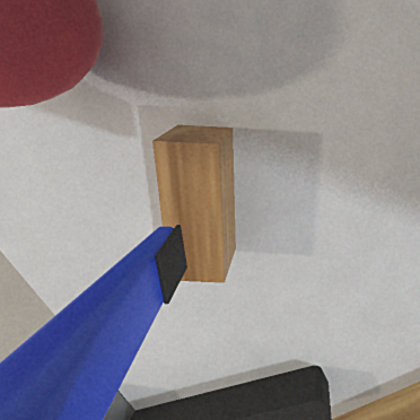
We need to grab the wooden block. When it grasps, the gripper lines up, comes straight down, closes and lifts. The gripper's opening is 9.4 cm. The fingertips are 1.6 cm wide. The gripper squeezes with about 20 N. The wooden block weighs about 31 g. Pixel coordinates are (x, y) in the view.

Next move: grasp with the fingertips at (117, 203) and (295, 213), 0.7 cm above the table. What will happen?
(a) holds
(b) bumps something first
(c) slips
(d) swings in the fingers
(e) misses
a
